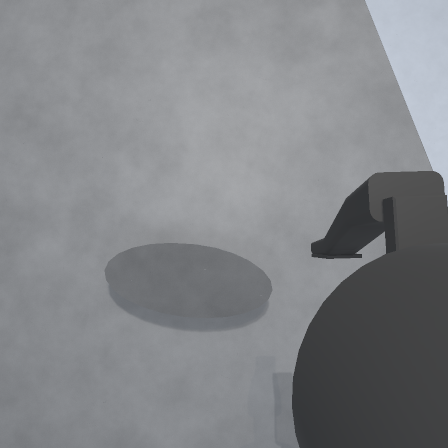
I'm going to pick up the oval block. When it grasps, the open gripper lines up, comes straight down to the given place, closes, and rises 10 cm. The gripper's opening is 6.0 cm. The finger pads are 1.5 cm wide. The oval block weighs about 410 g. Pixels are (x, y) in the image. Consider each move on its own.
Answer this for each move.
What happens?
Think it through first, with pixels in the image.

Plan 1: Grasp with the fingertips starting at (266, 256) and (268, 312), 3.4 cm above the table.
Way in: clear.
The fingers overlap it by 1.0 cm from their tips.
They meet a corner or a slope.
That's too steep for friction to hold.
Answer: It slips out as the fingers close.

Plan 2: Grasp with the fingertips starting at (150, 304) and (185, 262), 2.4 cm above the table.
Way in: a finger hits the oval block at (145, 307).
Answer: A finger hits the oval block on the way in.
